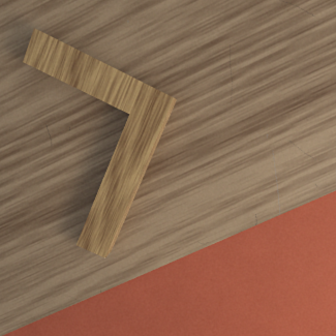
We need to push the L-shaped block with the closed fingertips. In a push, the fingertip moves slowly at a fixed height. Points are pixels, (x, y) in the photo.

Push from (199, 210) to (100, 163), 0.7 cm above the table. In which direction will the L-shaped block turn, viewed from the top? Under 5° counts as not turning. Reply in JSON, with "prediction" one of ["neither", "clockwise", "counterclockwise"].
{"prediction": "clockwise"}

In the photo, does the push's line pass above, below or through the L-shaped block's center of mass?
Below it

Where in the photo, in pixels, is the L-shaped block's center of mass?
(111, 137)

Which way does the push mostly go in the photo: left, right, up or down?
left
